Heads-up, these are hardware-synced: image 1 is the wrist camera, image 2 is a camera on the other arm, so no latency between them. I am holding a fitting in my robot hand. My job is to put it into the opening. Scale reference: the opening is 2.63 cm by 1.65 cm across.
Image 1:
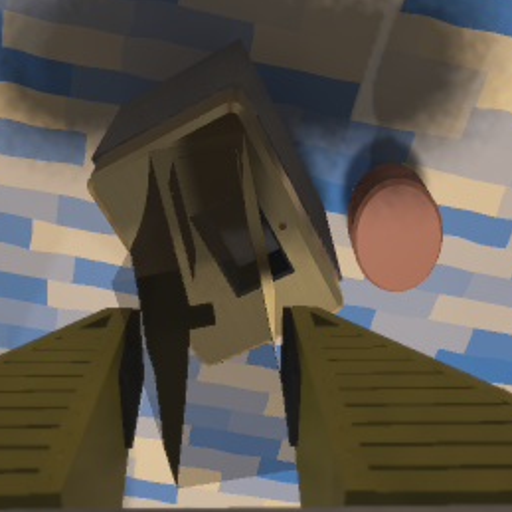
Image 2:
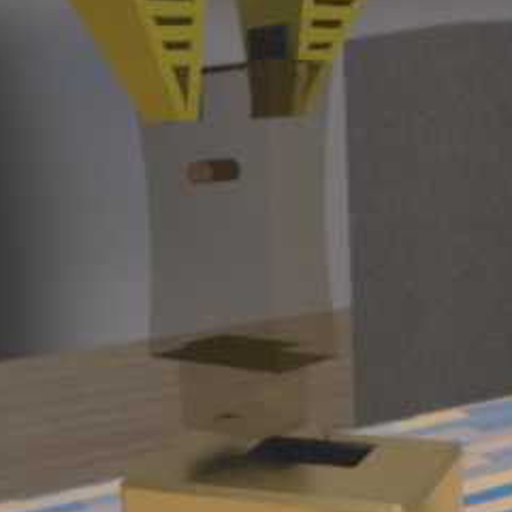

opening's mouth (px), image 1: (243, 245)
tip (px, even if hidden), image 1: (215, 199)
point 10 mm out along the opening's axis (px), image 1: (243, 261)
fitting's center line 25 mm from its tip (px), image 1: (214, 237)
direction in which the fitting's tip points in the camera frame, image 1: [-0.01, -0.48, 0.88]
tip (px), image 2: (244, 427)
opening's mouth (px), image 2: (309, 450)
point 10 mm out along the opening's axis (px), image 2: (307, 409)
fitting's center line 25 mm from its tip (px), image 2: (239, 324)
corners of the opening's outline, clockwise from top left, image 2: (244, 457), (271, 436), (374, 444), (352, 466)
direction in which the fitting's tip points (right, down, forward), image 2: [0.05, 0.97, 0.23]
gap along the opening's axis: 4.4 mm
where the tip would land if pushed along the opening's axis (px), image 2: (245, 444)
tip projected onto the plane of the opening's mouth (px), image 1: (216, 192)
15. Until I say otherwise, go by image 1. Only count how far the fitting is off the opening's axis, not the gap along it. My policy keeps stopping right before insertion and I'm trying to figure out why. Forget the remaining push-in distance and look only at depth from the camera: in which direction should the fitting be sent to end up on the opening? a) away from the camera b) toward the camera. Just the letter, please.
a
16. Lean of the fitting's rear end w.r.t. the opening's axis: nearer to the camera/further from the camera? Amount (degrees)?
0.8° nearer
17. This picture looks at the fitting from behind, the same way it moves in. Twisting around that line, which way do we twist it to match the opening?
Counterclockwise.
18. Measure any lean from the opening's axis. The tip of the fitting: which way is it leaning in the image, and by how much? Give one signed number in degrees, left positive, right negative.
1.6°
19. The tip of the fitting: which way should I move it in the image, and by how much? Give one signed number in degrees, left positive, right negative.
-1.6°
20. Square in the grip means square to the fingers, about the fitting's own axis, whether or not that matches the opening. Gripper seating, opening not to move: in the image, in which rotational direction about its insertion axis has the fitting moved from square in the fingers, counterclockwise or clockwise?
Counterclockwise
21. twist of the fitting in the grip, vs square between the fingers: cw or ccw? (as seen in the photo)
ccw
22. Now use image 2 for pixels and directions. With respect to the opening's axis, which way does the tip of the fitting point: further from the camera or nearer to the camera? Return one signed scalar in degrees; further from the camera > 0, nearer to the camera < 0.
-1.6
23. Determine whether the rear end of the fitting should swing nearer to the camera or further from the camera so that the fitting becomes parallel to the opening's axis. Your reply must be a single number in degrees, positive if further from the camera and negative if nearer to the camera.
-1.6
